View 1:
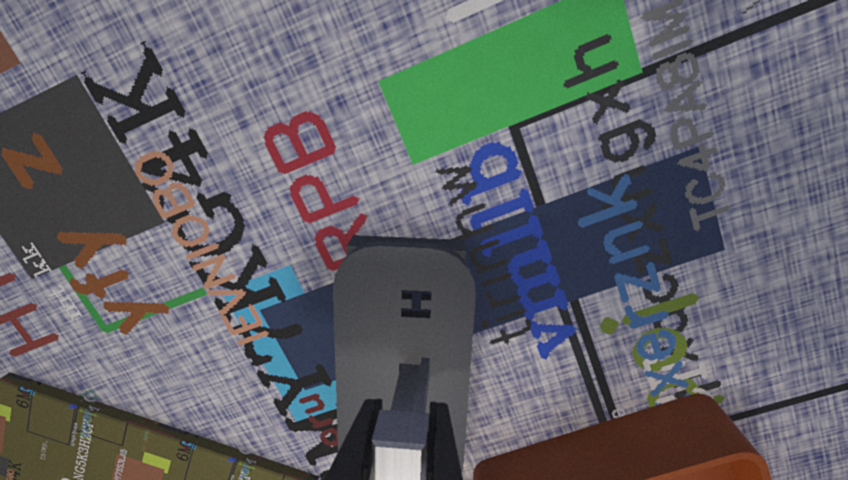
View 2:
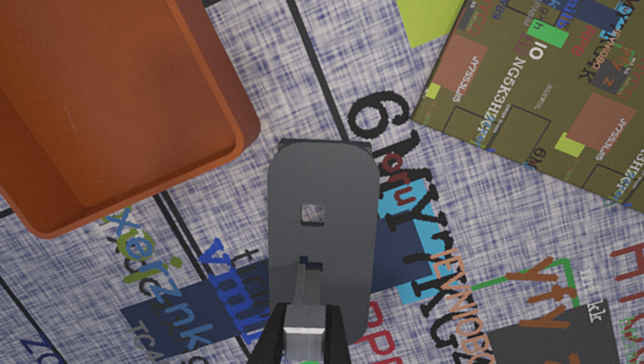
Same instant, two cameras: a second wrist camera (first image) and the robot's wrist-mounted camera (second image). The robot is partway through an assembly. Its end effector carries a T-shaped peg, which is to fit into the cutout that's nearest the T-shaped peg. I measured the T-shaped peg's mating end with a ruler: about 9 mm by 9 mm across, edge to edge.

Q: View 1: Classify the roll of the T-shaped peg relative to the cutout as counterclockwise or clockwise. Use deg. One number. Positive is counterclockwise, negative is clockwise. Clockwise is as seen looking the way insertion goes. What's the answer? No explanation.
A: 0
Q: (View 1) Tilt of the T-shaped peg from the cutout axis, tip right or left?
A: right
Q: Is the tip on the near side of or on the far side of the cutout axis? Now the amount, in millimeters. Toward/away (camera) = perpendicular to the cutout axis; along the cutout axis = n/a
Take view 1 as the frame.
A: near side, 2 mm
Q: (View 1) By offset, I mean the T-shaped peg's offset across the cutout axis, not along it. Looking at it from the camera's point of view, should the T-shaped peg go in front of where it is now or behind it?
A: behind
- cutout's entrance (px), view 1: (414, 369)
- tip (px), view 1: (415, 368)
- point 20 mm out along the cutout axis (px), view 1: (409, 410)
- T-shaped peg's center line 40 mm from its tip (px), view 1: (398, 463)
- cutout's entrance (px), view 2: (311, 266)
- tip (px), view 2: (309, 272)
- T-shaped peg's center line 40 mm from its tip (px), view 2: (304, 344)
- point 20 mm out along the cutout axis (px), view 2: (307, 295)
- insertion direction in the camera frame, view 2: [0.05, -0.32, 0.95]
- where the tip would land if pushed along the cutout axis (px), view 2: (310, 270)
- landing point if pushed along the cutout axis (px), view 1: (415, 364)
